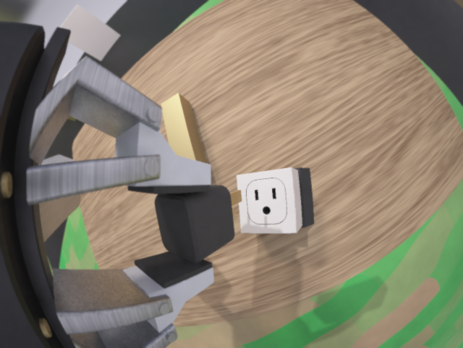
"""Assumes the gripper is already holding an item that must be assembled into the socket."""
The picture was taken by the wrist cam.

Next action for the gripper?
Swing the item's rear end 9° up in the image and 8° toward the camera, pivoting on its tip. Roll it 5° counterclockwise, as seen from its rear end. Shift the item 3.0 mm down in the image and 9.7 mm toward the camera. Then guide it straight in.
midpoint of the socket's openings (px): [265, 201]
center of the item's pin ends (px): [232, 203]
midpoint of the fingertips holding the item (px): [191, 223]
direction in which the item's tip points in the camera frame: [0.58, -0.13, 0.80]
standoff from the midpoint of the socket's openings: 27.5 mm
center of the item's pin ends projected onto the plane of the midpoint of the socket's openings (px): [252, 200]
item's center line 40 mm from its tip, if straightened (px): [179, 212]
